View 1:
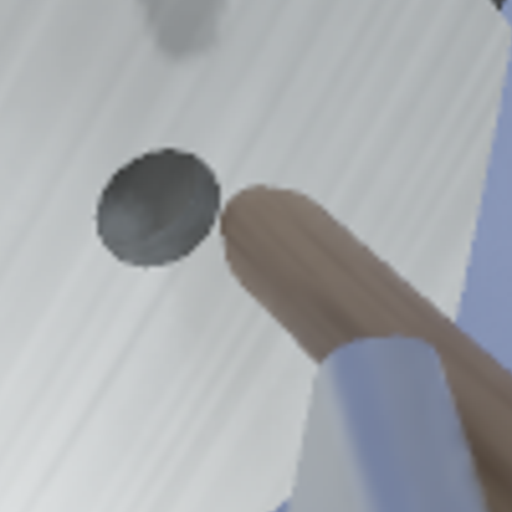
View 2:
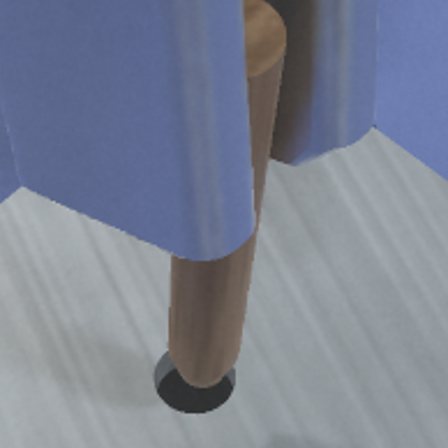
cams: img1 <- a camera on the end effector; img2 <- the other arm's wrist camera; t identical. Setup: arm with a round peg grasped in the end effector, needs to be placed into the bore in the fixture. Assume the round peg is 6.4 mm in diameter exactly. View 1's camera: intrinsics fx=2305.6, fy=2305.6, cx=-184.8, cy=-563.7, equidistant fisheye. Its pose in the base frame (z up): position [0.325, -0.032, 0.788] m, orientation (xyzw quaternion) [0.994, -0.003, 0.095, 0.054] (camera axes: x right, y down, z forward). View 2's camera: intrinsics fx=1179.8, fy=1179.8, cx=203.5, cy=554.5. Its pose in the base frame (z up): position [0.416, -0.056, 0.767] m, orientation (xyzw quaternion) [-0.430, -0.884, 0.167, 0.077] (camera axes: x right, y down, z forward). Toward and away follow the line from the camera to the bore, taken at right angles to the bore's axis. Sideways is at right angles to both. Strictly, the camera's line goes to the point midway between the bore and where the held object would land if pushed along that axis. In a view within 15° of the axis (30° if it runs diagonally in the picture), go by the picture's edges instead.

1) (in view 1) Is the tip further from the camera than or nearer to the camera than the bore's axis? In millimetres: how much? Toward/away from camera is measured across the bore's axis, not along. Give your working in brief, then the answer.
View 1: tip at (253, 218), bore at (158, 209)
View 2: tip at (202, 366), bore at (194, 377)
Let g be the gap along the axis, d the offset away from view 1's camera, and s the offset to the right in view 1
s ≈ 4.0 mm
In view 1 it looks 3.9 mm out along the axis: 0.53 g + 0.85 d - 0.02 s = 3.9
In view 2 it looks 0.7 mm across the axis (right is positive): -1.0 d - 0.03 s = 0.7
Solving: g = 8.8 mm, d = -0.8 mm
Final answer: Nearer, 0.8 mm

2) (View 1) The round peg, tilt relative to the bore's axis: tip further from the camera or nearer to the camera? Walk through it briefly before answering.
If it were straight, the round peg would be seen about 34° from end-on
It's seen about 31° from end-on
Its rear end leans 34 - 31 = 3° nearer to the camera, so its tip points further from the camera
Final answer: Further

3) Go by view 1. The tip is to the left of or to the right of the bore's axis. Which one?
Right

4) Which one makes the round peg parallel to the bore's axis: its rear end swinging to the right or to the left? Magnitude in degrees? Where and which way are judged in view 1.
Left, 2°

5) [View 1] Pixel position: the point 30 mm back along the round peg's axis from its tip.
(480, 435)

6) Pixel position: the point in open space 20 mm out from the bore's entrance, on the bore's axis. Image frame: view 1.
(276, 356)

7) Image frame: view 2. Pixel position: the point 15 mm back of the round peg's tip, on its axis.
(210, 277)

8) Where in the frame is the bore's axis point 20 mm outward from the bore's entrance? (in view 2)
(191, 257)

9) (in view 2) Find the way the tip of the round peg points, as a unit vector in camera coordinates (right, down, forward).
[-0.05, 0.32, 0.95]

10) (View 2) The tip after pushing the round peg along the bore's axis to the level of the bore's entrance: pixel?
(202, 413)

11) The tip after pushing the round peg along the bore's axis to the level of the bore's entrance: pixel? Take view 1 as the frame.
(201, 159)
